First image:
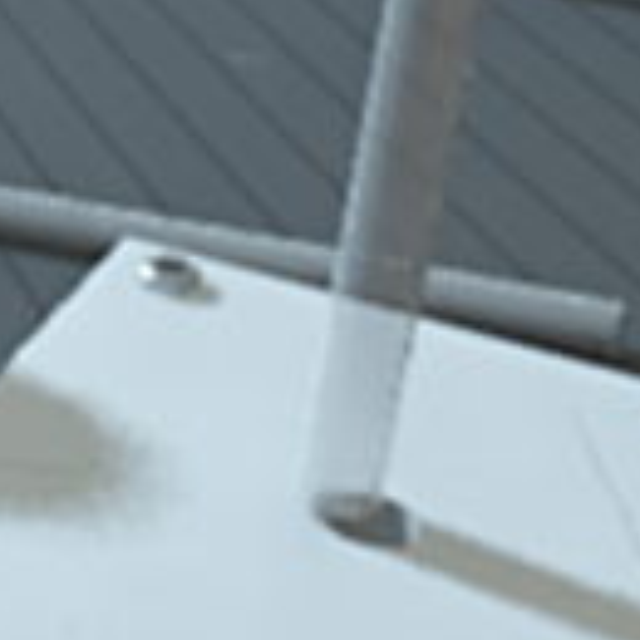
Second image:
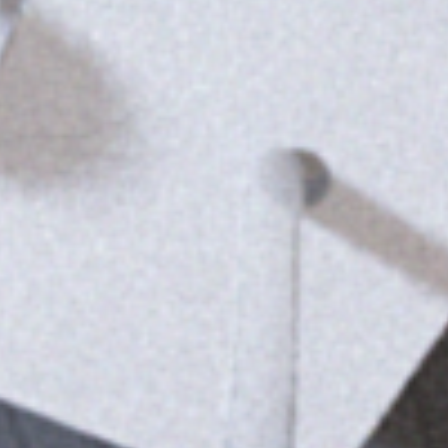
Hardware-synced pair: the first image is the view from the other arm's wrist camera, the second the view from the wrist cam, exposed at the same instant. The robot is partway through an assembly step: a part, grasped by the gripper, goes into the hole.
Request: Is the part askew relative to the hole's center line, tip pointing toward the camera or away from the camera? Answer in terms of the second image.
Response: Away

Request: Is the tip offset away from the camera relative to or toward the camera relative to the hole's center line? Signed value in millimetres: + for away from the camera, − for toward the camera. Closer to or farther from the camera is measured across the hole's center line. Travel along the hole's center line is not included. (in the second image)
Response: -1

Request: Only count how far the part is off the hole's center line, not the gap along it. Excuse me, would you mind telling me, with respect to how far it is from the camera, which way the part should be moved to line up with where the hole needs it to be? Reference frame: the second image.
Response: Farther from the camera

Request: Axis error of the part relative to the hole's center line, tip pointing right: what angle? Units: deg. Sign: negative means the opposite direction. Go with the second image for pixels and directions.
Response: -0.6

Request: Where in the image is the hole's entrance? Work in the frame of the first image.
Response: (371, 520)

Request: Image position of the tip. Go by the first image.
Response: (337, 499)

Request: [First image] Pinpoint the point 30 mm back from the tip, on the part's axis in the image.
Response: (424, 58)

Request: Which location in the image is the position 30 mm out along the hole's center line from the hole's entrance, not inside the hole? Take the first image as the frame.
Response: (466, 101)

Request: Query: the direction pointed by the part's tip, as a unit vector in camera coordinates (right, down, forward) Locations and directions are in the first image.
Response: [-0.06, 0.89, 0.44]

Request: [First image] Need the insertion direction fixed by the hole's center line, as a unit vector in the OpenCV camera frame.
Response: [-0.04, 0.84, 0.55]

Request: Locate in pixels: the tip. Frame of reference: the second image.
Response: (272, 171)

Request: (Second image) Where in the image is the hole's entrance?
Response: (296, 178)

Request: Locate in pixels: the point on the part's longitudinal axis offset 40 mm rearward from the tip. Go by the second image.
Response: (260, 412)

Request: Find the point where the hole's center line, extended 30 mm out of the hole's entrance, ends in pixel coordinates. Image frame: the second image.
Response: (285, 387)

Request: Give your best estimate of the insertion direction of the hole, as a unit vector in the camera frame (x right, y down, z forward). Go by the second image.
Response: [0.01, -0.74, 0.67]

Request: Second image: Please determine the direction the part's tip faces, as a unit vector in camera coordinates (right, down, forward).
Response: [-0.01, -0.65, 0.76]

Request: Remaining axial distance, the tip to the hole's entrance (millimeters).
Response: 1 mm

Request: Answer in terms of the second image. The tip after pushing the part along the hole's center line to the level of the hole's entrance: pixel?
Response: (272, 167)

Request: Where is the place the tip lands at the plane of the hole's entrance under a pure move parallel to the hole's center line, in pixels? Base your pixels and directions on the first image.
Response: (335, 508)

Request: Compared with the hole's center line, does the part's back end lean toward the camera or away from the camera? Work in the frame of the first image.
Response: Away

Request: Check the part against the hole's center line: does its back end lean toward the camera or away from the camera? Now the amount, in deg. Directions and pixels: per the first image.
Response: Away, 7.1 degrees
